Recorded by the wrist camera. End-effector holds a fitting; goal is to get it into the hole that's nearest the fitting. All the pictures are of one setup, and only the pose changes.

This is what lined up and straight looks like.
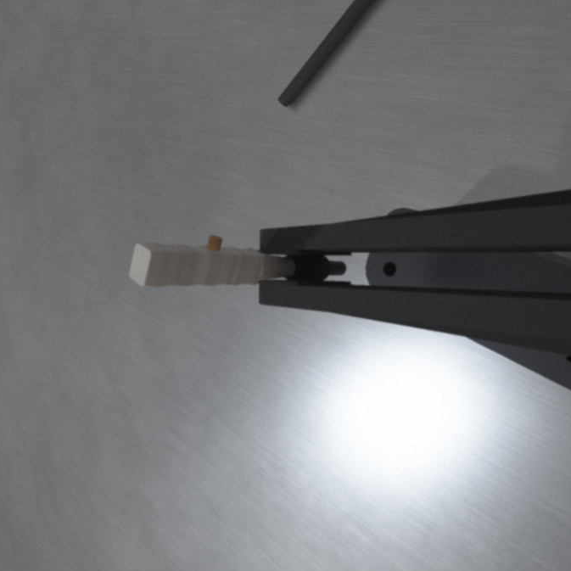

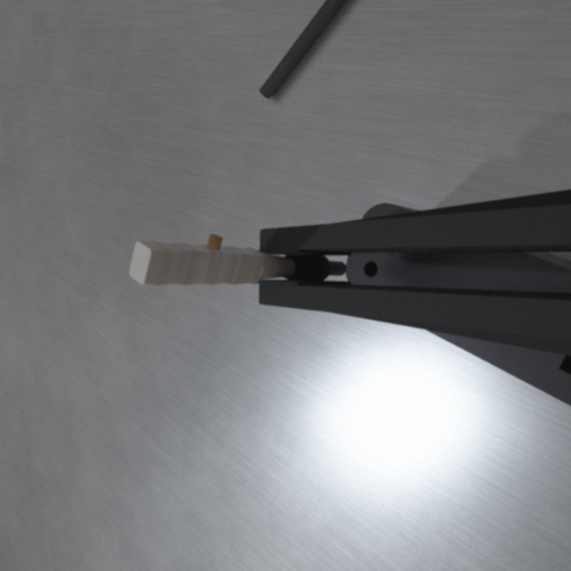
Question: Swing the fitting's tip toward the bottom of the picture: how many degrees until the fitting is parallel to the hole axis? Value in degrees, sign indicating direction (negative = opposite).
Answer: 0

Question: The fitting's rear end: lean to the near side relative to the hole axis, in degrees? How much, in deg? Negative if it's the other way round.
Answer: 0

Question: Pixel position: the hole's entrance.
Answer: (370, 269)
